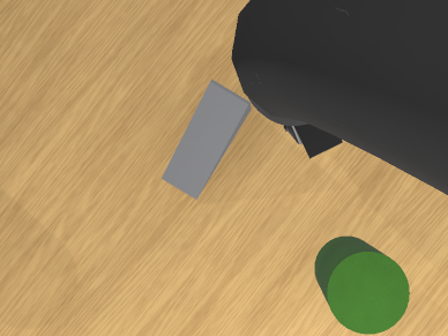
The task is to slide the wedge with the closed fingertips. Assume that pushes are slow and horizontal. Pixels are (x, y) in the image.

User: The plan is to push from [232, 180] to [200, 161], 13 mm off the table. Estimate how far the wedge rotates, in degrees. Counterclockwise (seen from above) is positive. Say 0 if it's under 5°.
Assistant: -27
